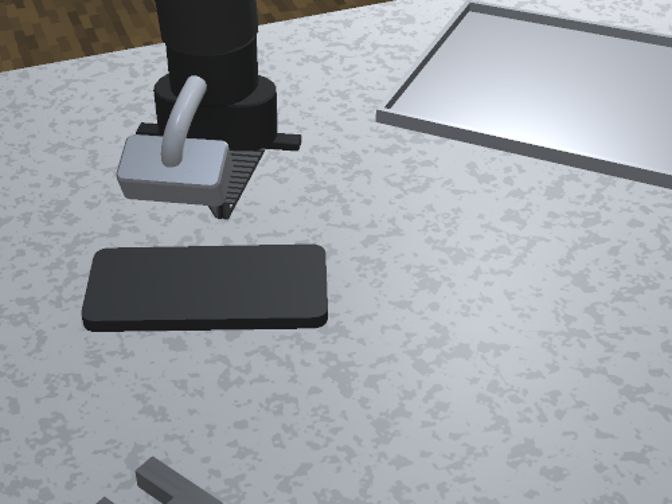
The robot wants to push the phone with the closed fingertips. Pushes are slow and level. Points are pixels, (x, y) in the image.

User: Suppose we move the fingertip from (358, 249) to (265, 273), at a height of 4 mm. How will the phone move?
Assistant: It slides along with almost no turn.
